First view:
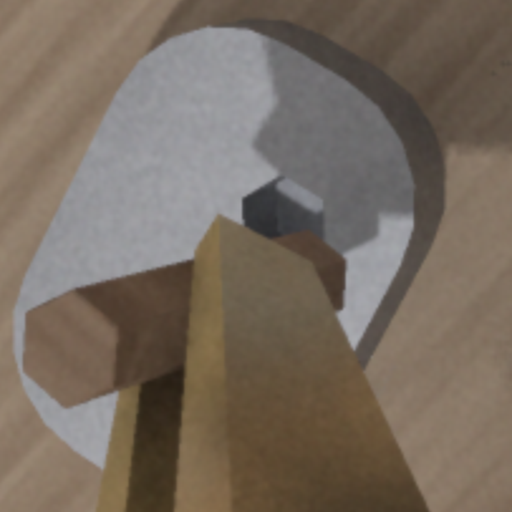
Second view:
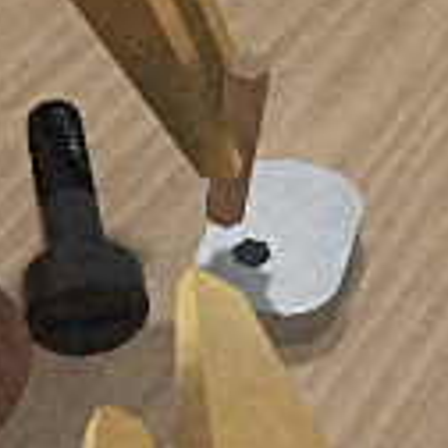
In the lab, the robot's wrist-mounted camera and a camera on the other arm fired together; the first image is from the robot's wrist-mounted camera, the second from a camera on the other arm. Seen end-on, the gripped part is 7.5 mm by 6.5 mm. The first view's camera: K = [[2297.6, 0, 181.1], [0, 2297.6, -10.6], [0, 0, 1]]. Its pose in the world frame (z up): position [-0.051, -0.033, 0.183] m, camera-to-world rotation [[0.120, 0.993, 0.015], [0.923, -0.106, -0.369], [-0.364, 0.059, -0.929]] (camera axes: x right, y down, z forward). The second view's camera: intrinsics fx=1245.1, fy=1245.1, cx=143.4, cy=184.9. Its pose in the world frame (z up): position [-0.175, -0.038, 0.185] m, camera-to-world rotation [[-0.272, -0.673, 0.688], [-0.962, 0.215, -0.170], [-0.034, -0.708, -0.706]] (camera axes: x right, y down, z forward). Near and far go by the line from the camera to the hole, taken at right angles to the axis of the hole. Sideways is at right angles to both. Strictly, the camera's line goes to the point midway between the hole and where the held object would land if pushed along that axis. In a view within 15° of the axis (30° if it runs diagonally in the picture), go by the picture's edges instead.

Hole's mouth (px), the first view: (283, 223)
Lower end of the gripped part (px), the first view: (306, 278)
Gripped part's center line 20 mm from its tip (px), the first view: (189, 313)
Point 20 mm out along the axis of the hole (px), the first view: (193, 266)
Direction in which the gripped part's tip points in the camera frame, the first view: [0.45, -0.01, 0.89]
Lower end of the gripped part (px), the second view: (224, 214)
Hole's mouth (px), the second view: (251, 253)
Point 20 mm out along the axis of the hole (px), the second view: (254, 177)
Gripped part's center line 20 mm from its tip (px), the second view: (237, 137)
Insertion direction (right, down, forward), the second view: [0.03, 0.71, 0.71]
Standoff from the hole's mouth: 8.8 mm
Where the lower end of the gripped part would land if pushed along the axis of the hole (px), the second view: (223, 246)
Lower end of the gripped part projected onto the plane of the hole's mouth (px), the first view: (341, 259)

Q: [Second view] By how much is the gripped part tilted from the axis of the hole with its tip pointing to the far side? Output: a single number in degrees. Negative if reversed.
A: +2

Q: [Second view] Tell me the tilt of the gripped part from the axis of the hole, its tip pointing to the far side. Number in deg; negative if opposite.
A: +2

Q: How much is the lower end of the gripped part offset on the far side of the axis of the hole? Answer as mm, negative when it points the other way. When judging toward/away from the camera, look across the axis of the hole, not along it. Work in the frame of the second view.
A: +1.4

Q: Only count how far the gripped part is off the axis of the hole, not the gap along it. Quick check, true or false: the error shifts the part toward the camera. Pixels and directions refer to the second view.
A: False

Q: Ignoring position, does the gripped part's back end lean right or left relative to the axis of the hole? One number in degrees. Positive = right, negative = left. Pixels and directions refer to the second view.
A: +6

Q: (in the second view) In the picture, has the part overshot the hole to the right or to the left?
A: It has overshot to the left.

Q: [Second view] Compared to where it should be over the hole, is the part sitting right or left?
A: left

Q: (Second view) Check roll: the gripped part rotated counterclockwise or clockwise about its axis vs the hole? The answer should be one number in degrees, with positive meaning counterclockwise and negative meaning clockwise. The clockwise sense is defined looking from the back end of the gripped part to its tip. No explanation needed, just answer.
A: -5

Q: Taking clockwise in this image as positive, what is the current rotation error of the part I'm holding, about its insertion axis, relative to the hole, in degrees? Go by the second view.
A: +5°

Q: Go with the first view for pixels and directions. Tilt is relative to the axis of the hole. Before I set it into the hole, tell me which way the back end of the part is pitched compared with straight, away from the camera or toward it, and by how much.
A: Away from the camera by 3°

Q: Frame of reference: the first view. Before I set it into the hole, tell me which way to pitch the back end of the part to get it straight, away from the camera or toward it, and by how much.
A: Toward the camera by 3°
